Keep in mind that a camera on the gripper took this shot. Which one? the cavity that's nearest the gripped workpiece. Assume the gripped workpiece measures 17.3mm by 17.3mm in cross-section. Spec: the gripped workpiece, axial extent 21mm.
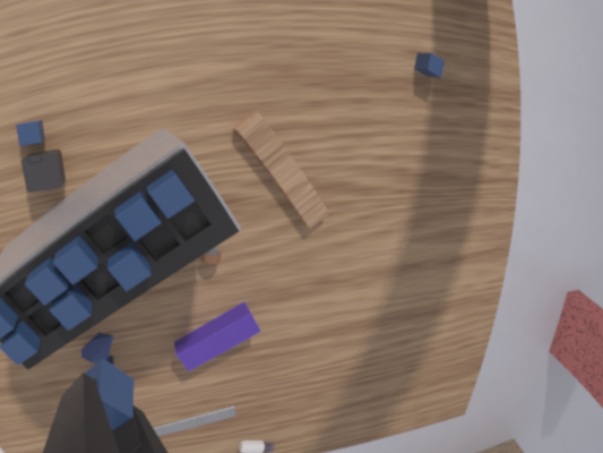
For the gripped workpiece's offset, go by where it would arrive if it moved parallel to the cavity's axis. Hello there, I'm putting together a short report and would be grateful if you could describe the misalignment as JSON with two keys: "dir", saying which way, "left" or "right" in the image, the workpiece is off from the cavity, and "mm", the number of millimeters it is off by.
{"dir": "right", "mm": 5.2}
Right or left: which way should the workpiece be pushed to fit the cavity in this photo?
It should be pushed to the left.
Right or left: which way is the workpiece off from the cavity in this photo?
It's off to the right.
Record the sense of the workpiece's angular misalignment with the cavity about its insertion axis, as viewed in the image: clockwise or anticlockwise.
anticlockwise
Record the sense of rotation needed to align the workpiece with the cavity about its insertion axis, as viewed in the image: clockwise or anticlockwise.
clockwise
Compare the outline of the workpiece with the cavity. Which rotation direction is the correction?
Clockwise
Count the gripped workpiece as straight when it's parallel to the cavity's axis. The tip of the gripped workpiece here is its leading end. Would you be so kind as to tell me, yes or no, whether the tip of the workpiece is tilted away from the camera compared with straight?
No
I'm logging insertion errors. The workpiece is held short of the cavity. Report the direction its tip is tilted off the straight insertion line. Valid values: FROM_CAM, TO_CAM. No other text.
TO_CAM
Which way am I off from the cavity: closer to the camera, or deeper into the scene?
Deeper into the scene.
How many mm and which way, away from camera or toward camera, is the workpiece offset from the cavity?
2.8 mm away from the camera.
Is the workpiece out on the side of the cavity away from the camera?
Yes
